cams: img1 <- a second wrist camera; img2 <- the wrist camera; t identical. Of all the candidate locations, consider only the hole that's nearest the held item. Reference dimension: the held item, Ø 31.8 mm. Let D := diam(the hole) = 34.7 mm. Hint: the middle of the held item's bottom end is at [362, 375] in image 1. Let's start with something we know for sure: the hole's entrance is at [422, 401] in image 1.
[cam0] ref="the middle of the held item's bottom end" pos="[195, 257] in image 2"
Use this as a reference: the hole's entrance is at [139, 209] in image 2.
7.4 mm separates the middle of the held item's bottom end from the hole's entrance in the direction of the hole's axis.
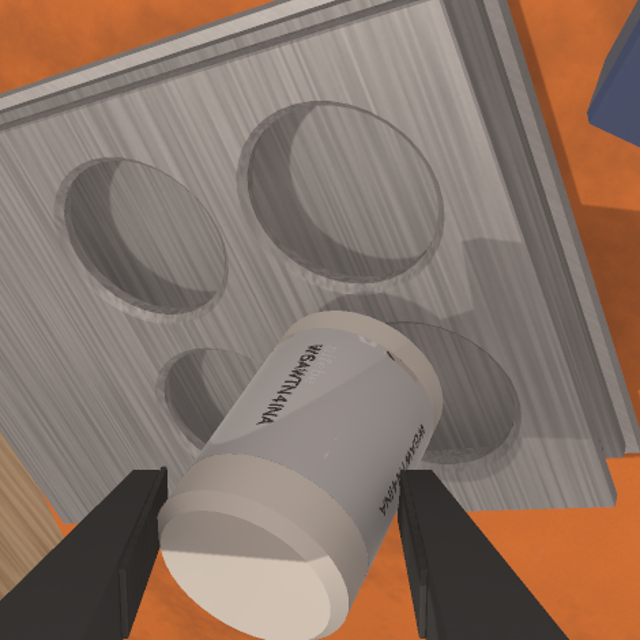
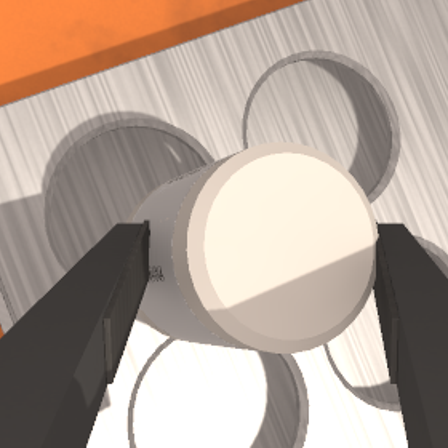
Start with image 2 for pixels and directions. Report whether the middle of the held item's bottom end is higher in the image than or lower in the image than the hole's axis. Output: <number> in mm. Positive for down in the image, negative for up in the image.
+10

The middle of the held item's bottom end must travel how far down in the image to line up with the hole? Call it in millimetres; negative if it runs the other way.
-10
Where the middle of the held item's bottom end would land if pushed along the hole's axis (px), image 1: [374, 351]
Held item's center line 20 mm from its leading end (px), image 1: [319, 450]

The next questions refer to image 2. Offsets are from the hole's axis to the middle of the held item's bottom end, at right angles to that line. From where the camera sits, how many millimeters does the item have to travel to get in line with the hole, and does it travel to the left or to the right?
10 mm, to the left

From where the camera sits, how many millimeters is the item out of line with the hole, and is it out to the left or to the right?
10 mm, to the right
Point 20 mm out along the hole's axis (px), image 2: [161, 202]

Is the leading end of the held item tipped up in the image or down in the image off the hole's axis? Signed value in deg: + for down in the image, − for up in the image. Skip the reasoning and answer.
+1
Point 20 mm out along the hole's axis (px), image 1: [392, 474]

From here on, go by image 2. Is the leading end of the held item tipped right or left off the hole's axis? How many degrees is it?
3° left

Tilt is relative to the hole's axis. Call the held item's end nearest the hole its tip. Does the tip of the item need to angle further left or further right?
Further right
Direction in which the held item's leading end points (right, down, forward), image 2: [-0.39, 0.21, 0.89]
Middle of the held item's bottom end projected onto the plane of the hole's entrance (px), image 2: [186, 258]
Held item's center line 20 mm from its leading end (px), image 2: [229, 252]

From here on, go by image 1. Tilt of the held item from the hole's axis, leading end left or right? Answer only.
Right

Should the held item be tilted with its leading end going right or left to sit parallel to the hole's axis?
Left

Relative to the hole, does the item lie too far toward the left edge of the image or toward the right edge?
It lies too far toward the left edge.

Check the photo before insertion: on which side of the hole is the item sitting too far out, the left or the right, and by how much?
The left, 12 mm
